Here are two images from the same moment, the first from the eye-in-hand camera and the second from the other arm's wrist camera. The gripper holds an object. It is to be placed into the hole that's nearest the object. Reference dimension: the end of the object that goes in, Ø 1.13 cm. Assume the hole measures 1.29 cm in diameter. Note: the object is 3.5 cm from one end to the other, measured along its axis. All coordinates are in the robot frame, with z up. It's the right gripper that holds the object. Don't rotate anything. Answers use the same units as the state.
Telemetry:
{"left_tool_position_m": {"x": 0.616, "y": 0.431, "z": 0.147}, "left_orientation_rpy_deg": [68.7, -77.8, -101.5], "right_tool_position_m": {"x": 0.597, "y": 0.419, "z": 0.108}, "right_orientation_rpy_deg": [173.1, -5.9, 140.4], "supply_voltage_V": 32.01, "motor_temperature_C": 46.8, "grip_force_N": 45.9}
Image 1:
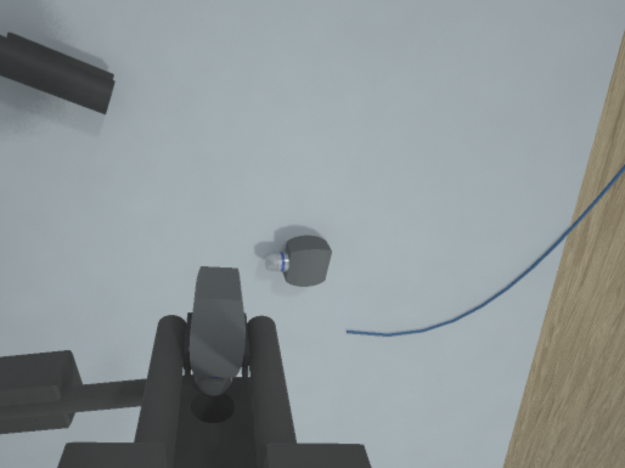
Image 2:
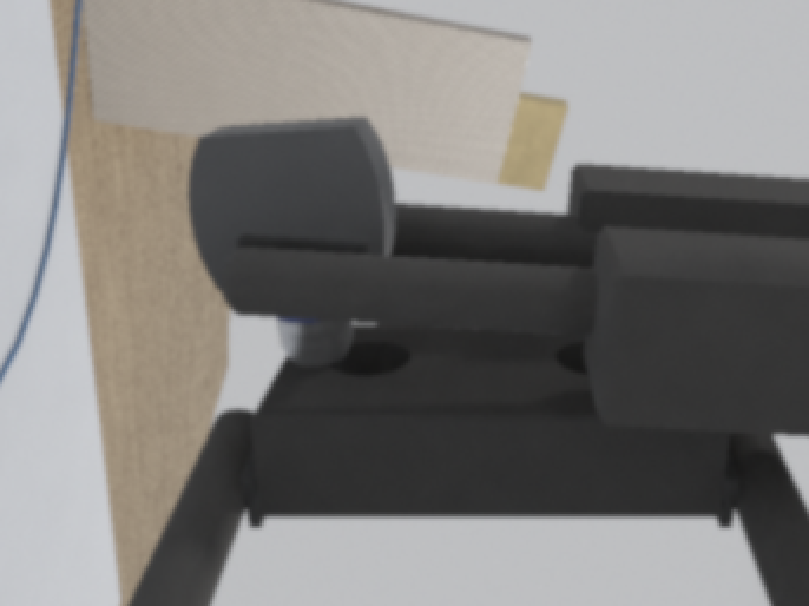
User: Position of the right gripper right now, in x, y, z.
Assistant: {"x": 0.597, "y": 0.419, "z": 0.108}
